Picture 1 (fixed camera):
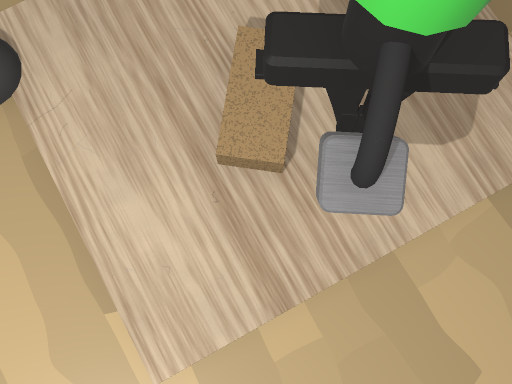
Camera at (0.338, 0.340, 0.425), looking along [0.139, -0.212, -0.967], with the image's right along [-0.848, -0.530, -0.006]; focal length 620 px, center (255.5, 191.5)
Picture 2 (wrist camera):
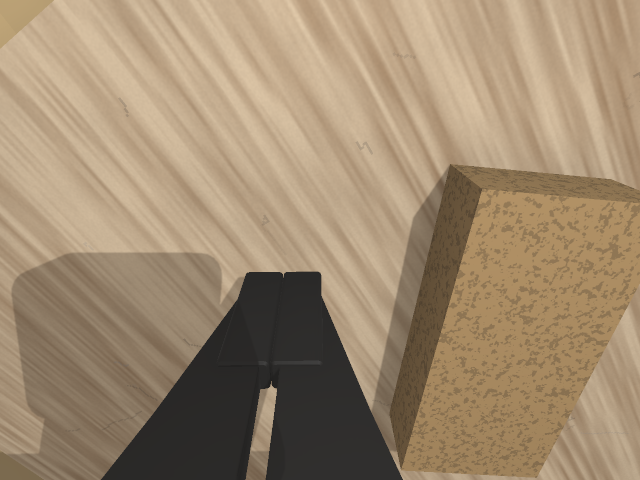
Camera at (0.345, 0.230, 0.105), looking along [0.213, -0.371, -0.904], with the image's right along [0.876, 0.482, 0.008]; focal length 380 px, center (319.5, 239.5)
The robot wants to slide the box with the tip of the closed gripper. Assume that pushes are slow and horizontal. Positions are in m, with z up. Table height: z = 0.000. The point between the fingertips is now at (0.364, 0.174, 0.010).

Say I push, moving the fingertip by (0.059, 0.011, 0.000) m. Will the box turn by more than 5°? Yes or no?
No
